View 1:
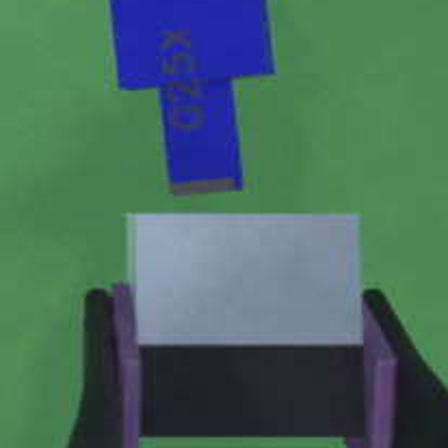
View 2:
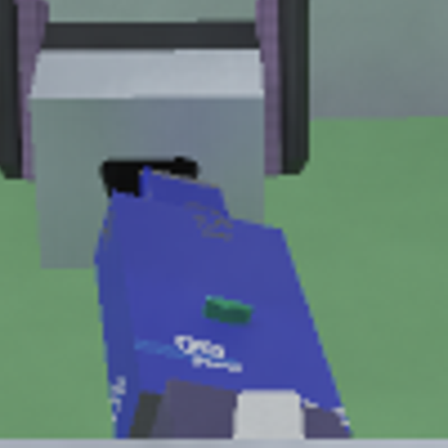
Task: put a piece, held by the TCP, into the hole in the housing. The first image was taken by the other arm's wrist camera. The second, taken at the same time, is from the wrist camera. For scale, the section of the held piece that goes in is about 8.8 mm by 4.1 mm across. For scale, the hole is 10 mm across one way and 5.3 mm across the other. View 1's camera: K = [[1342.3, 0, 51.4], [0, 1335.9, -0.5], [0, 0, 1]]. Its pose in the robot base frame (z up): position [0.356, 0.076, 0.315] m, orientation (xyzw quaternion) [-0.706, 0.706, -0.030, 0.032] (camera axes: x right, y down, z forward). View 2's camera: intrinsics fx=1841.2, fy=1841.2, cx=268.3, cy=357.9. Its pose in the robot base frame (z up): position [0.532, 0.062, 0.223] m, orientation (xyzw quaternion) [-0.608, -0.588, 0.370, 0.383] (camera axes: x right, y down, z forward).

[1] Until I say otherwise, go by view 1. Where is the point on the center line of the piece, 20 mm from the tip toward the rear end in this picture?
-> (191, 26)
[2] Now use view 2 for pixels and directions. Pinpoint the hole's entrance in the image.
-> (149, 184)
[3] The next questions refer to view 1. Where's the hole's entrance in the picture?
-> (235, 213)
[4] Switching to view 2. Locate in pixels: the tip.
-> (177, 192)
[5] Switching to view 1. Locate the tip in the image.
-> (209, 192)
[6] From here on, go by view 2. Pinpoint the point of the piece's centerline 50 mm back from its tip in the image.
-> (228, 420)
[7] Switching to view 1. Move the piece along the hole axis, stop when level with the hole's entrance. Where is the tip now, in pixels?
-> (209, 213)
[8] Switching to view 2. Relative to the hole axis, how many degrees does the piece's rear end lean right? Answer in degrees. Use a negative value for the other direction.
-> 5
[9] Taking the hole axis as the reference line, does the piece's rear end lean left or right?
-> right
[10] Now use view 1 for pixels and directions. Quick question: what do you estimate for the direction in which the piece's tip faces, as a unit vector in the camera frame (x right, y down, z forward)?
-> [0.10, 0.99, -0.12]
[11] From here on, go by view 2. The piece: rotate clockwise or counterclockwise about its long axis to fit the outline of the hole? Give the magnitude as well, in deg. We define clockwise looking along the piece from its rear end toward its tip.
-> counterclockwise, 17°
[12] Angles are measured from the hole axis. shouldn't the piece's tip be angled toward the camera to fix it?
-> yes
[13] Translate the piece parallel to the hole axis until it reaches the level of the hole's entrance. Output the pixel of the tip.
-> (177, 183)
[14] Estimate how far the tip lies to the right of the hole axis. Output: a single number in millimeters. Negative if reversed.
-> 3.0
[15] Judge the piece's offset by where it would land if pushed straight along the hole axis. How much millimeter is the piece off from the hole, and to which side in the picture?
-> 3.0 mm to the right
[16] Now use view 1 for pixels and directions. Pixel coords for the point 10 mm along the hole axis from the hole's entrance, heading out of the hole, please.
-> (233, 129)
